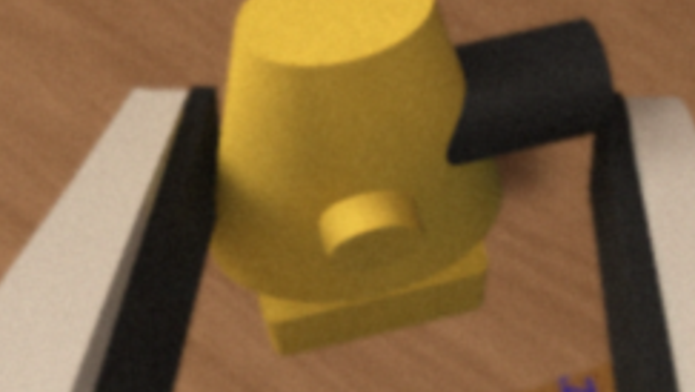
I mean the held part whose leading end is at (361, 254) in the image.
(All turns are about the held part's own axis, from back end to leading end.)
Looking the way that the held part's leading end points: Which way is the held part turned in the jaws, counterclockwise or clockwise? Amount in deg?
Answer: 16.1° counterclockwise

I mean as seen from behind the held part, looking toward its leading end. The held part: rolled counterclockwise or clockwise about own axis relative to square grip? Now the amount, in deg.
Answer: 16.1° counterclockwise

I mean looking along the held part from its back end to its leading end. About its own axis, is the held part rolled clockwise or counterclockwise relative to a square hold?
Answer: Counterclockwise

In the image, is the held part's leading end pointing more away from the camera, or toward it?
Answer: Away

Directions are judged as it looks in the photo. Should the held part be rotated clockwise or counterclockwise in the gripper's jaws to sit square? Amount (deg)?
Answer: 16.1° clockwise
